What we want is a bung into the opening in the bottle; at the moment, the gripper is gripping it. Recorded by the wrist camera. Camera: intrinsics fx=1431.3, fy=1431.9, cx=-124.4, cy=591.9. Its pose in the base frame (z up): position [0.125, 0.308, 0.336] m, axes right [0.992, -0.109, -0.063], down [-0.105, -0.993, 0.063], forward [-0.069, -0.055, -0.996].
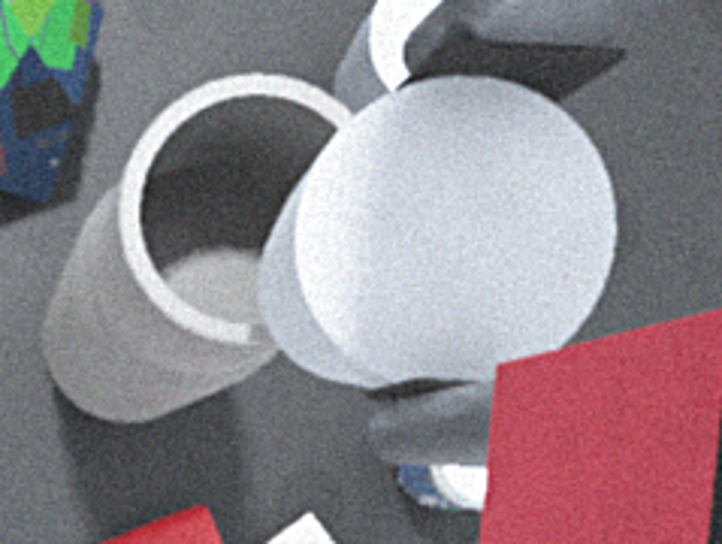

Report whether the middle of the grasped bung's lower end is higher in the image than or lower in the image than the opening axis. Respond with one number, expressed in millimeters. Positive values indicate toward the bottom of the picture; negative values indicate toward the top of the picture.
10
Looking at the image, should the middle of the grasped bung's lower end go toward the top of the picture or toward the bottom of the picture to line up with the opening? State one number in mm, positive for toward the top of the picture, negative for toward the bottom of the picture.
10
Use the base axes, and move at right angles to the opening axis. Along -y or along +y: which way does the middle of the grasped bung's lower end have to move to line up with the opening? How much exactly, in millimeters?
+y, 12 mm
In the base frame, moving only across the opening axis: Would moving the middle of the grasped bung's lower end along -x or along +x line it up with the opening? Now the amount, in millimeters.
-x, 11 mm
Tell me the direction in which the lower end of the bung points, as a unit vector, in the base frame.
[0.04, 0.03, -1.00]
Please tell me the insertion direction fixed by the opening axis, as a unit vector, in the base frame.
[0.00, 0.00, -1.00]
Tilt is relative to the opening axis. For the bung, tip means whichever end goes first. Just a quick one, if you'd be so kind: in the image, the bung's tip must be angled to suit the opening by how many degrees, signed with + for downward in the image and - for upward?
+2°
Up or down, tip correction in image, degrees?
Down 2°
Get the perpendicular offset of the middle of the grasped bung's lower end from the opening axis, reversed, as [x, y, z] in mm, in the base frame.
[-10.9, 11.7, 0.0]
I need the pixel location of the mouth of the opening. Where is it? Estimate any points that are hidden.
(253, 209)
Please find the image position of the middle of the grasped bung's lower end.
(360, 281)
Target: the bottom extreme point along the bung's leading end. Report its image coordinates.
(357, 382)
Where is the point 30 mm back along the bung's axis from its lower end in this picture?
(427, 248)
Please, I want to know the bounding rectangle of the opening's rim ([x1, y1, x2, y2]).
[139, 93, 369, 324]
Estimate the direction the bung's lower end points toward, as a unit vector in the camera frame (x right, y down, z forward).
[0.10, -0.10, 0.99]
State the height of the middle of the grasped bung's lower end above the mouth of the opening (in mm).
7 mm
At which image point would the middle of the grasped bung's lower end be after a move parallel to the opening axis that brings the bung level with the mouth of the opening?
(346, 289)
